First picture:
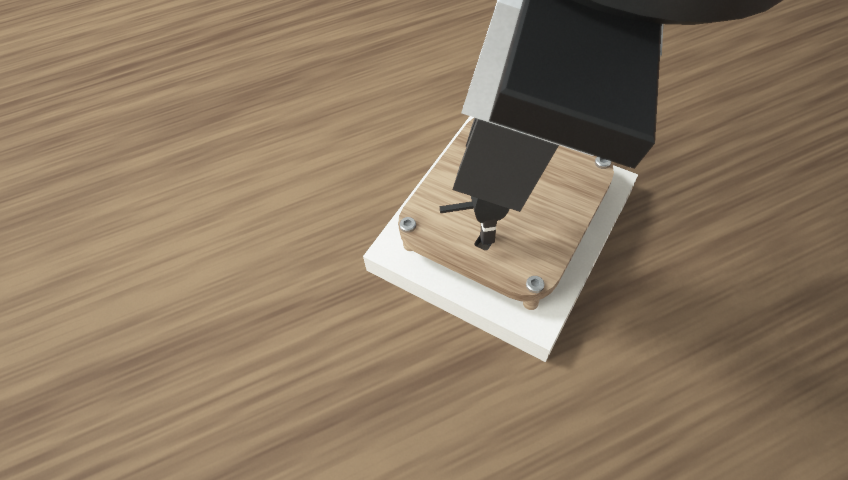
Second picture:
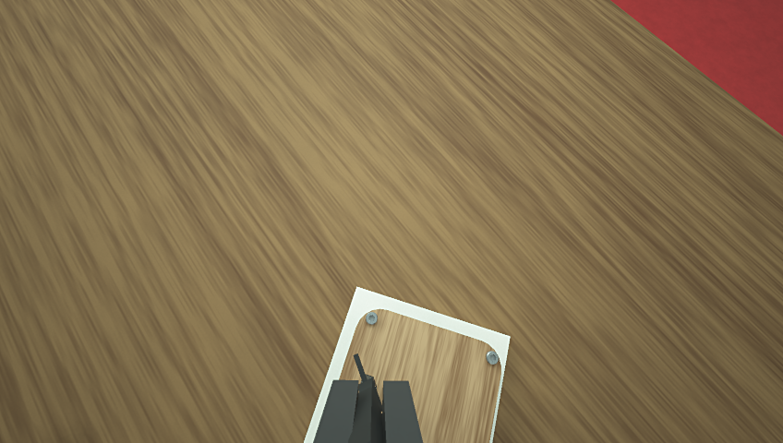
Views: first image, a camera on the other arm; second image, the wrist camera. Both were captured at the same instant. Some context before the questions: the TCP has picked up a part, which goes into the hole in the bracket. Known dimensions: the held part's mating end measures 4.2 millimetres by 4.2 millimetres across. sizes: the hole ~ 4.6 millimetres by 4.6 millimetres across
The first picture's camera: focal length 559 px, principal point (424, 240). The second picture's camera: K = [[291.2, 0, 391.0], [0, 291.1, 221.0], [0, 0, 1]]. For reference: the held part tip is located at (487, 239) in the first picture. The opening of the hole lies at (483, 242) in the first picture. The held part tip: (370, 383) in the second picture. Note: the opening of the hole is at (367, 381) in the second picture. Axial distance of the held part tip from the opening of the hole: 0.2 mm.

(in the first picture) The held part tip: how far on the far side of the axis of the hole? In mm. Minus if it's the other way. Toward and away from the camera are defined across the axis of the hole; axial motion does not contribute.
+1.4
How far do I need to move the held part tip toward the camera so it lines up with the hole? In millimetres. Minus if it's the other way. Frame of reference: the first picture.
+1.4
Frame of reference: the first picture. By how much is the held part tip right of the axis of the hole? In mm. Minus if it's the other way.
+1.1
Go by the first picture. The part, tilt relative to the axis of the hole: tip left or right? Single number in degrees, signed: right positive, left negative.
0
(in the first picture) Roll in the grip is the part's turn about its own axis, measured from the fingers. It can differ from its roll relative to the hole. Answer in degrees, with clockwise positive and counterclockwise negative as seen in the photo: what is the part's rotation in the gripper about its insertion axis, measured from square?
-24°
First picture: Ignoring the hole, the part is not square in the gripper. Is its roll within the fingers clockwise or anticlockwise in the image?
Anticlockwise
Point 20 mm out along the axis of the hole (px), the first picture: (486, 204)
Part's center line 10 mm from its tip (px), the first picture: (488, 220)
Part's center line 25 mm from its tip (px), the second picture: (370, 401)
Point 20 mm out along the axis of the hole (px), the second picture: (366, 394)
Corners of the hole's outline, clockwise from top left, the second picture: (363, 374), (374, 377), (370, 389), (360, 385)
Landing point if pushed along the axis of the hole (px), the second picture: (370, 383)
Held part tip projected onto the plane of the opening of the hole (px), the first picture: (487, 239)
